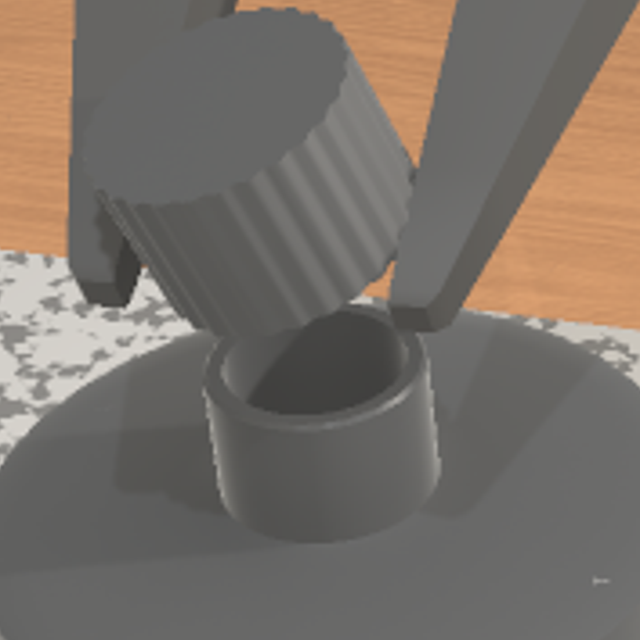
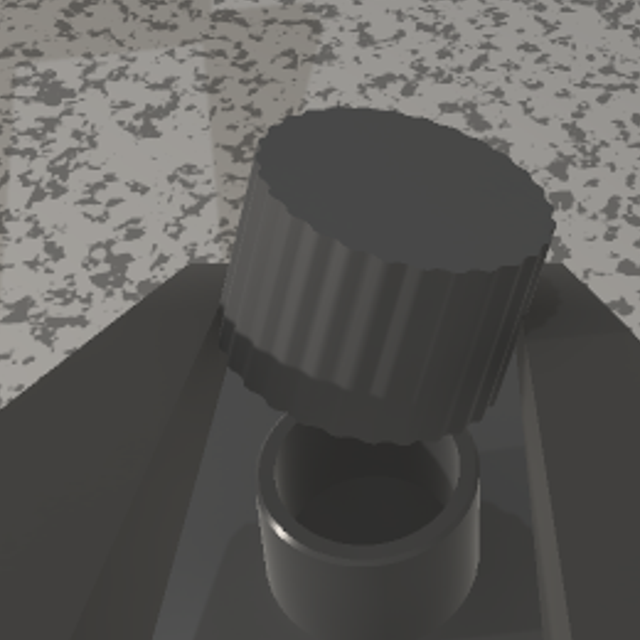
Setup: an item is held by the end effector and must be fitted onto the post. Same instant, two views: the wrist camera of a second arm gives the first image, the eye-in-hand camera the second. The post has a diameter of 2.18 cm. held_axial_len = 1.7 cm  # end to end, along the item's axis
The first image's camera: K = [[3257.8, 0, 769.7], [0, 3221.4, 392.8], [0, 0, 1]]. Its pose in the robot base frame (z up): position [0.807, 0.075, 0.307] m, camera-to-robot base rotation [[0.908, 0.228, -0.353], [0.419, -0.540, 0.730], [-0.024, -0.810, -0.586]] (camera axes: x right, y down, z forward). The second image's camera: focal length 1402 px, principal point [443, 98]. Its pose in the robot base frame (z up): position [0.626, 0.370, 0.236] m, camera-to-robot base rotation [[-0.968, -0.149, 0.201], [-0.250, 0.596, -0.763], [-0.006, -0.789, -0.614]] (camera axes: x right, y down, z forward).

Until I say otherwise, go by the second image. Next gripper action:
Tilt the item's back end 16° left and 11° towards the camera, pivoting on its lower end. Move the item 1 mm towards the camera. Then slide it straight on.
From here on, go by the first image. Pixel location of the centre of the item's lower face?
[293, 236]
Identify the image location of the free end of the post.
[315, 361]
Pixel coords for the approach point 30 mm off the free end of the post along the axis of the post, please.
[280, 97]
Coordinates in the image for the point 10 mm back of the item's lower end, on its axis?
[248, 161]
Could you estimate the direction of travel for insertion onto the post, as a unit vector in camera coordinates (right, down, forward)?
[0.02, 0.81, 0.59]
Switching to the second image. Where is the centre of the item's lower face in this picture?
[360, 345]
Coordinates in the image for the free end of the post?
[367, 465]
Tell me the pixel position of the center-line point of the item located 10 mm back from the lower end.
[386, 254]
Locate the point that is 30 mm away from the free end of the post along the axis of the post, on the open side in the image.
[353, 239]
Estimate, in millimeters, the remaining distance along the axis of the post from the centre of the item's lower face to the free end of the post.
15 mm
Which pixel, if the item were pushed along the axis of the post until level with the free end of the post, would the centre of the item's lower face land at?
[367, 453]
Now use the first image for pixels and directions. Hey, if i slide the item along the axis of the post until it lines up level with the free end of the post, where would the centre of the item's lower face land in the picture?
[311, 369]
